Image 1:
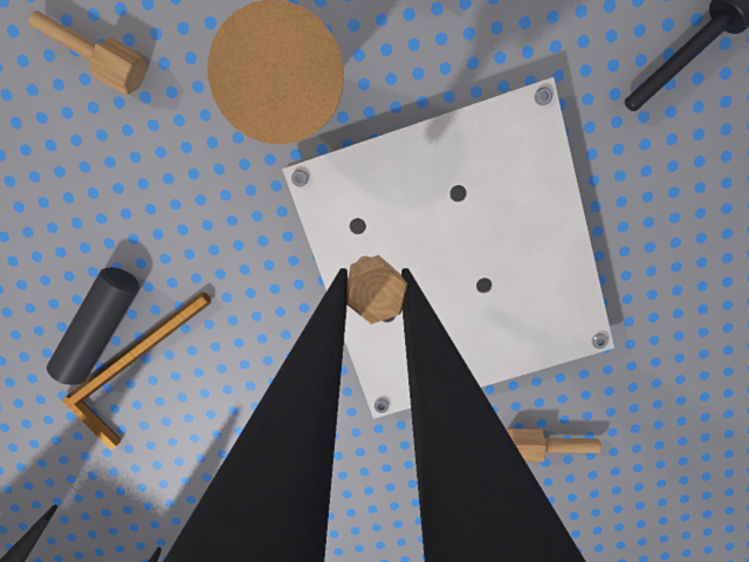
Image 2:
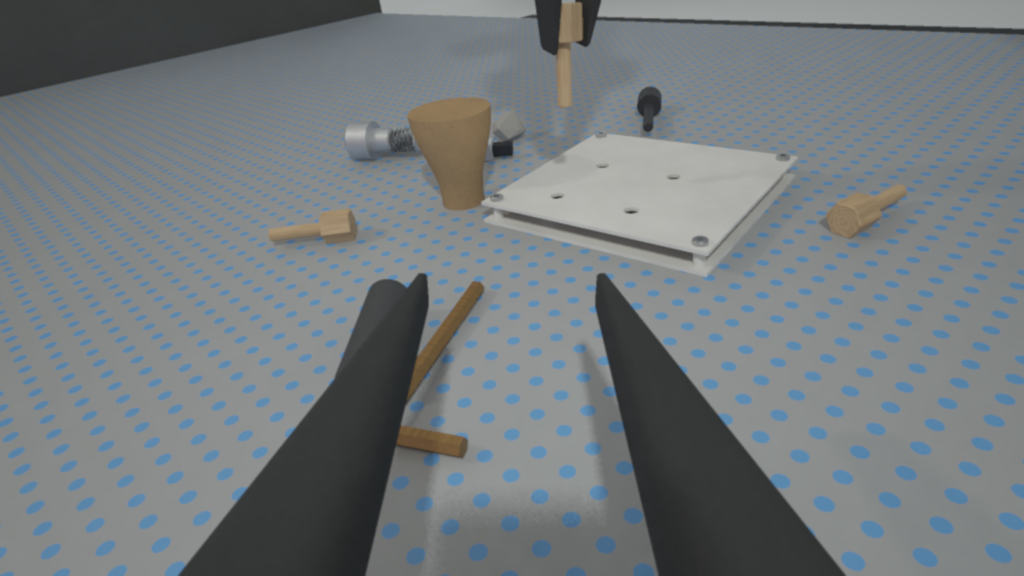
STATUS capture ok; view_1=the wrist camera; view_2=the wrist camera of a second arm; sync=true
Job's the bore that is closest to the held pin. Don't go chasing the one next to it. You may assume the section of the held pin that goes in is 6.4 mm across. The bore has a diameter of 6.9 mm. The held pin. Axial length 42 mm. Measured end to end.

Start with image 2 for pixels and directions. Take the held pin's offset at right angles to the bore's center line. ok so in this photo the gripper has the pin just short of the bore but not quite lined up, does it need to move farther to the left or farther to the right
farther to the left
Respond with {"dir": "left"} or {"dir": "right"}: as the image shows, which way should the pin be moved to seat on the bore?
{"dir": "left"}
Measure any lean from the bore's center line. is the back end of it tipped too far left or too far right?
right
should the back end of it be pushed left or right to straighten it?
left
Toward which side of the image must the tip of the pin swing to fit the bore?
Right
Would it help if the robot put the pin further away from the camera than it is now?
Yes
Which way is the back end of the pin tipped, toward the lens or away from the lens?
Away from the lens
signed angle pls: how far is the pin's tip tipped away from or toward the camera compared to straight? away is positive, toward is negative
-6°
